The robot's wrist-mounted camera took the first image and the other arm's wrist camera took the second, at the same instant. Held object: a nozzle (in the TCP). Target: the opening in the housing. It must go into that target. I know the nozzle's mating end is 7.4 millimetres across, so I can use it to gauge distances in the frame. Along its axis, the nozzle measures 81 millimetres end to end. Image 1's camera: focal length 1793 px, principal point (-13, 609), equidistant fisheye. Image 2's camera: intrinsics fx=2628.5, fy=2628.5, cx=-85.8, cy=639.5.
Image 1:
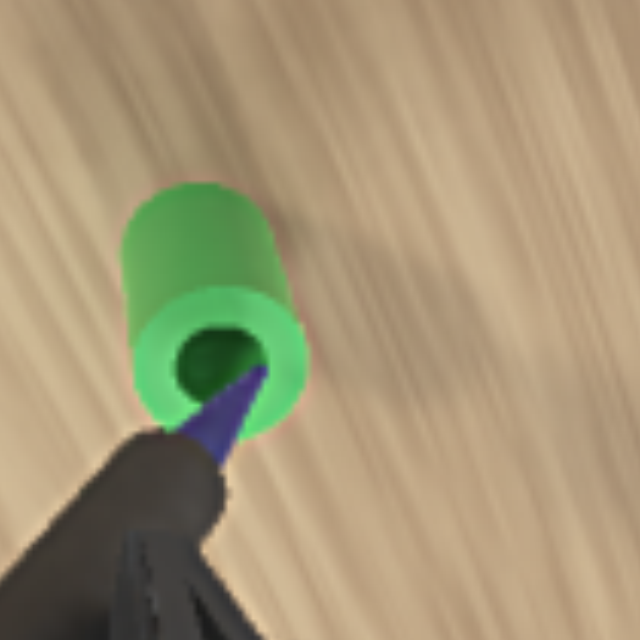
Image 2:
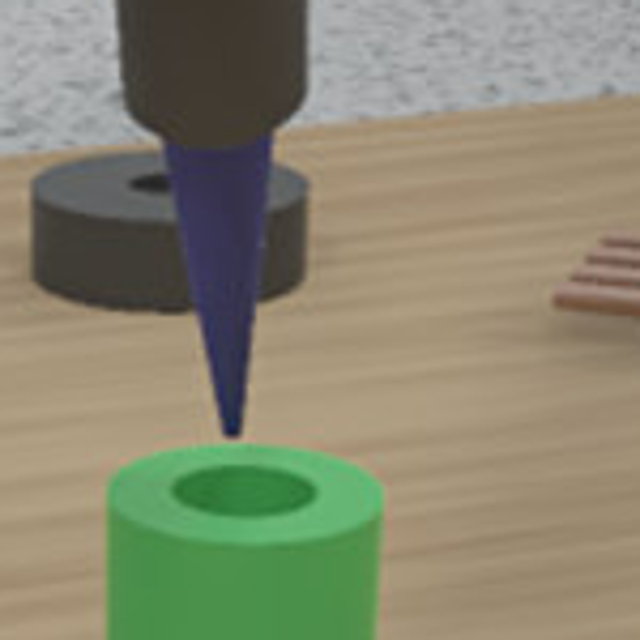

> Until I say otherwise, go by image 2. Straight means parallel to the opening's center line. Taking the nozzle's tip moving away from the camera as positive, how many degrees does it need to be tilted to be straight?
-24°
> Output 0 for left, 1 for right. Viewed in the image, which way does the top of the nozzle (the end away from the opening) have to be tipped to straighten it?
1
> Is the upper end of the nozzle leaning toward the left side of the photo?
Yes
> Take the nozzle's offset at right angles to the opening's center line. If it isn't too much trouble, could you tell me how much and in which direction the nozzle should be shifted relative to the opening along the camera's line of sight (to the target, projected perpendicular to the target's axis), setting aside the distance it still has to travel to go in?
3.9 mm toward the camera
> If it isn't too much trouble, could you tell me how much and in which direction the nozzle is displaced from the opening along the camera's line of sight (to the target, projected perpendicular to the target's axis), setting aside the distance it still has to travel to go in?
3.9 mm away from the camera
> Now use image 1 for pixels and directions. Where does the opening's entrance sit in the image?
(220, 367)
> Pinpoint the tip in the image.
(261, 370)
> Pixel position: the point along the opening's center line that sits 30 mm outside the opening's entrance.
(251, 517)
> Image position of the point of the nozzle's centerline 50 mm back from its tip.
(73, 601)
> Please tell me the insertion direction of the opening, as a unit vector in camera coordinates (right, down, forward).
[0.02, -0.56, 0.83]
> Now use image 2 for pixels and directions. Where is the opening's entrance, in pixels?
(244, 490)
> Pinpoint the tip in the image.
(232, 432)
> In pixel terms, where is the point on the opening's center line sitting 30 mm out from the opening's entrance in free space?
(259, 35)
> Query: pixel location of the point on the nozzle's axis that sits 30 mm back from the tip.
(214, 62)
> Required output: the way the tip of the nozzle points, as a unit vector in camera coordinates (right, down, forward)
[0.12, 0.67, 0.73]
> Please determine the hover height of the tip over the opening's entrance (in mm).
2.7 mm
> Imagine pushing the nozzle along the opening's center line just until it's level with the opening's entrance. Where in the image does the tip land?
(231, 469)
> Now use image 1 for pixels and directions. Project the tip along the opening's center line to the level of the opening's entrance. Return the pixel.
(258, 358)
